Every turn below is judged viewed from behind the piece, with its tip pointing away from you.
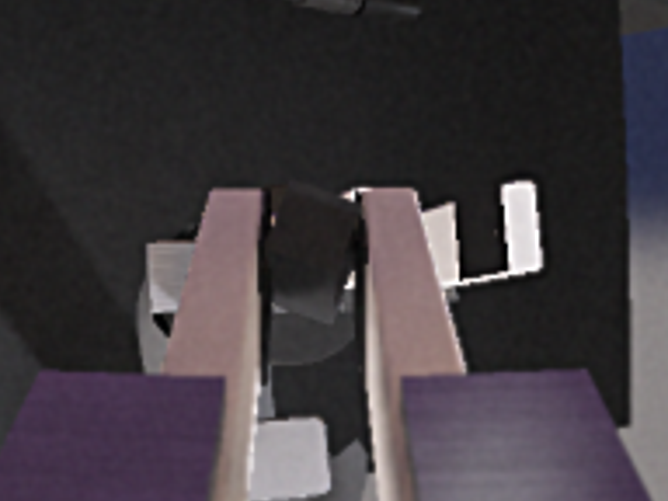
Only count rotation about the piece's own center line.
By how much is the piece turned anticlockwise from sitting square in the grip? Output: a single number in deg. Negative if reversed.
-20

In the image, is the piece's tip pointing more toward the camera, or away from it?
Away

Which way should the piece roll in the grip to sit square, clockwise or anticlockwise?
Anticlockwise
